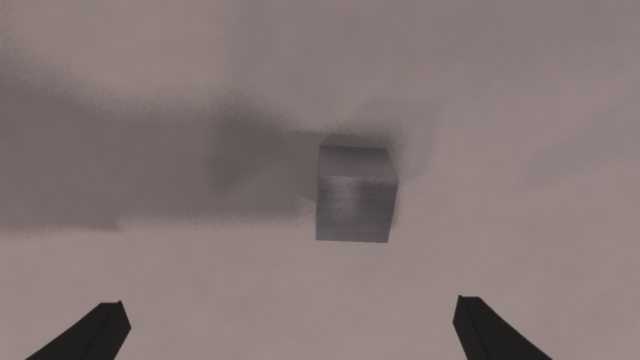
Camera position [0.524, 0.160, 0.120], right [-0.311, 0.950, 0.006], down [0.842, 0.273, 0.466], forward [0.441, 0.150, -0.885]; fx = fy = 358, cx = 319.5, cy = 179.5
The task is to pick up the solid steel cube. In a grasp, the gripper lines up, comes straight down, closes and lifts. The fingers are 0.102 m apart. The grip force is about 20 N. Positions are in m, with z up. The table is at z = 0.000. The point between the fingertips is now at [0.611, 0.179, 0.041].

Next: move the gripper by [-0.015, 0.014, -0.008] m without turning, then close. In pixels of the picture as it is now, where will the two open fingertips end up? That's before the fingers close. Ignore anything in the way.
[186, 271] and [508, 266]

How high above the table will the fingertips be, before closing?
0.033 m

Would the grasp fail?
Yes

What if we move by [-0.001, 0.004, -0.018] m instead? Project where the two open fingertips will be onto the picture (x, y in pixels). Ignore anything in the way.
[163, 273] and [449, 269]

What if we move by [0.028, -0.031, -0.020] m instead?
[63, 305] and [330, 300]

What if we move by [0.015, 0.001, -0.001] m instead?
[127, 342] and [435, 337]

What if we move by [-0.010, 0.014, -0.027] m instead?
[202, 246] and [477, 241]
